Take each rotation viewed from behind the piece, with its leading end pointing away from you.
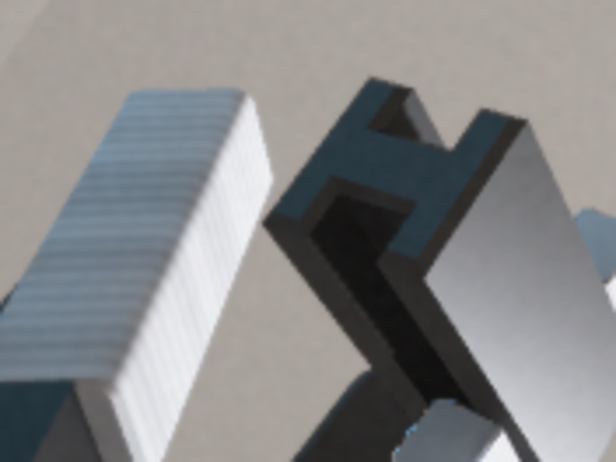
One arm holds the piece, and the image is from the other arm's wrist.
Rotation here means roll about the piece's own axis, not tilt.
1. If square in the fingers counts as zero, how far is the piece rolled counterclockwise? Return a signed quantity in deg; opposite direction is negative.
-4
